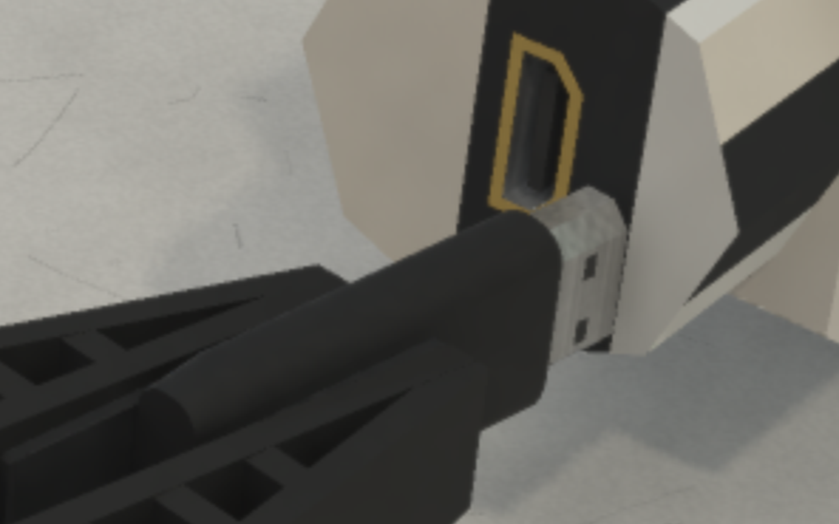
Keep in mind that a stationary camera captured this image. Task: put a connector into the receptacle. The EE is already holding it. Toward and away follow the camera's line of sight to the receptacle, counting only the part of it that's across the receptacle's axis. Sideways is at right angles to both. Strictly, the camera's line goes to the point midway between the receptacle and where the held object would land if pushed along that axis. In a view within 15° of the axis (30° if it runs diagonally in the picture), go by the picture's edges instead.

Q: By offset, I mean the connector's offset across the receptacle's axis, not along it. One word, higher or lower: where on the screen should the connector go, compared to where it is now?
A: higher
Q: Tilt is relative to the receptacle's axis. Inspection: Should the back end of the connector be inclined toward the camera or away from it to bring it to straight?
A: The back end should be inclined 6° toward the camera.
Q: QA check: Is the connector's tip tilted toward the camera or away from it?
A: The tip is tilted 6° toward the camera.
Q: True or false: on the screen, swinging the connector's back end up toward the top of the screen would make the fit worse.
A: True
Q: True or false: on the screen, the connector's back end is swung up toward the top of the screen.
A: True
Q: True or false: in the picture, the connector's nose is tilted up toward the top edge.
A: False
